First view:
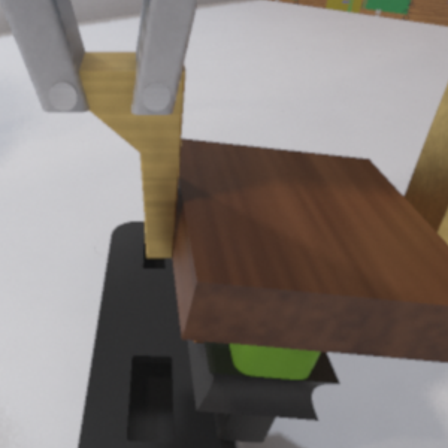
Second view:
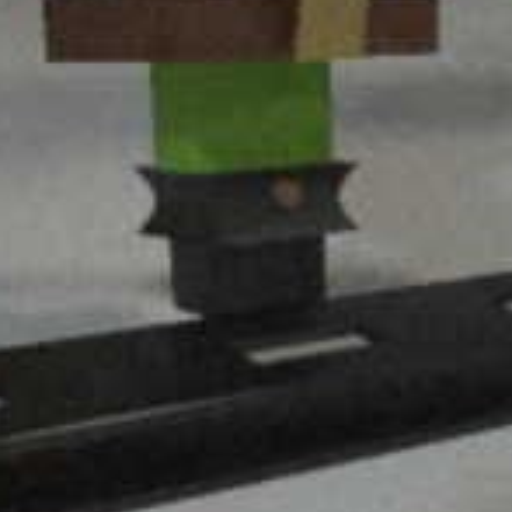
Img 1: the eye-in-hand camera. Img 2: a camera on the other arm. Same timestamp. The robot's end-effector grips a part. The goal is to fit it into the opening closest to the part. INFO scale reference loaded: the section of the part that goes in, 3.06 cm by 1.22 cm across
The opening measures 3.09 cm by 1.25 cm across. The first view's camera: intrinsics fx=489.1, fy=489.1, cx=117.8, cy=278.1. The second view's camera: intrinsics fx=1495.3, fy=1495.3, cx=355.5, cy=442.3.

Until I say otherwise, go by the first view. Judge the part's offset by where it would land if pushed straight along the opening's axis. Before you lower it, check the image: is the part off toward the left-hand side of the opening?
No

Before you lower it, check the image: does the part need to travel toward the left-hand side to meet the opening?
Yes

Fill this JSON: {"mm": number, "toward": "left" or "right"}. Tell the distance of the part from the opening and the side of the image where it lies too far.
{"mm": 22, "toward": "right"}

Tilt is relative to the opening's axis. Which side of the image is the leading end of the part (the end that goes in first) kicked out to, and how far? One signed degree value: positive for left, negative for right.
8.0°

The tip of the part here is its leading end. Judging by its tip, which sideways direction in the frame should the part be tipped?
Right

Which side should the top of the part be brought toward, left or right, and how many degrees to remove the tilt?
Left, 8.0°

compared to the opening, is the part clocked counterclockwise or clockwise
counterclockwise

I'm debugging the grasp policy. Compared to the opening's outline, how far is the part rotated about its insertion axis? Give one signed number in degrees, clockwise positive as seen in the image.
-2.9°
